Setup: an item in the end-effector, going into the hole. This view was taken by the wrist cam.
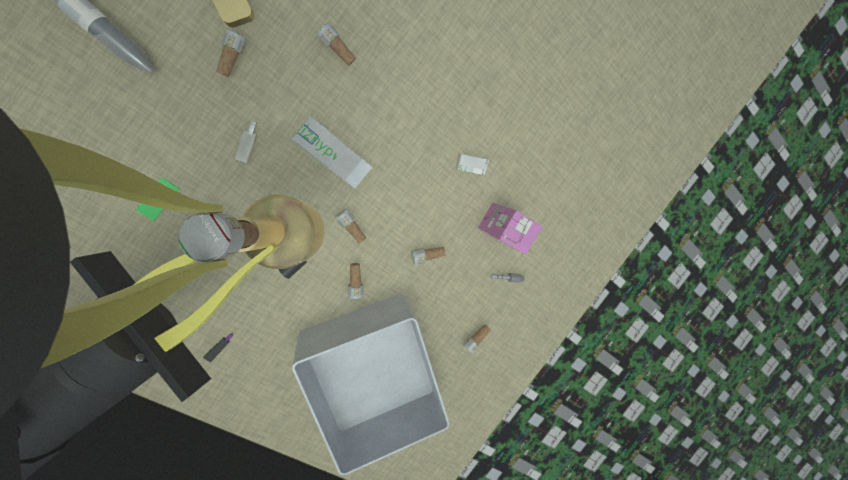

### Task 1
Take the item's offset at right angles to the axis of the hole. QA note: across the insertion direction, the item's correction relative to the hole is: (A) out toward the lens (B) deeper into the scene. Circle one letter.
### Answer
B
